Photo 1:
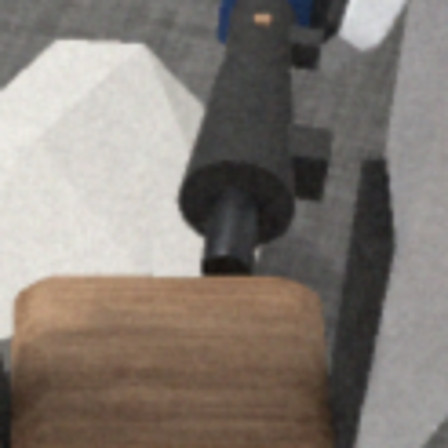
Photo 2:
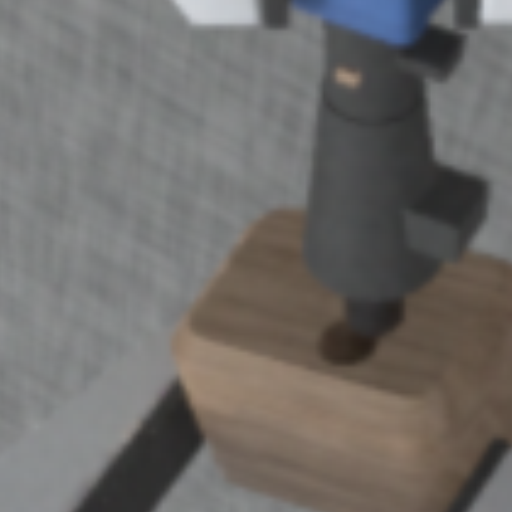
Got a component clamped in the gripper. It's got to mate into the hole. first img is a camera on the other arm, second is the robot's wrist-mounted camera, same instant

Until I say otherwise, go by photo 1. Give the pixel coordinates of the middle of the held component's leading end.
(226, 273)

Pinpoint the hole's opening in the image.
(196, 302)

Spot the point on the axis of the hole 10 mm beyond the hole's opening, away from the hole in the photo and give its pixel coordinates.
(192, 223)

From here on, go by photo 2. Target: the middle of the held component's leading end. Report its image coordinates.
(375, 314)

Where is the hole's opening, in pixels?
(348, 342)

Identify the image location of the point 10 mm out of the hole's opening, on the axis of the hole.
(327, 268)

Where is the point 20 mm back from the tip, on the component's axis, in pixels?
(373, 157)

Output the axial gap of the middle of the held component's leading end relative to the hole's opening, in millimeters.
4.3

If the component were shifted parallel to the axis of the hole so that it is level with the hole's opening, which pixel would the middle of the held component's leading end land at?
(383, 345)

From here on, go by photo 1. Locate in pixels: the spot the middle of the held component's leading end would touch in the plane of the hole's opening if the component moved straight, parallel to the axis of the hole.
(227, 307)

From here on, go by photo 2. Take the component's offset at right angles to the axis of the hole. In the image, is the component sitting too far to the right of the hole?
Yes

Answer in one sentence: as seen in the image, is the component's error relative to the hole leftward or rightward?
Its error is rightward.

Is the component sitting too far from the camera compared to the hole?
No

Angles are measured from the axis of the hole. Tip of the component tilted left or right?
Left

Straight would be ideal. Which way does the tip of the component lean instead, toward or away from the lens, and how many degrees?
Away from the lens, 4°

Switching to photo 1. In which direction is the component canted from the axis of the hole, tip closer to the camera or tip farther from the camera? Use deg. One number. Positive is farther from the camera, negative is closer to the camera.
-4

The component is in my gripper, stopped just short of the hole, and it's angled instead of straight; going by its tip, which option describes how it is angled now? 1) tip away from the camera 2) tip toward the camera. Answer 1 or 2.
2
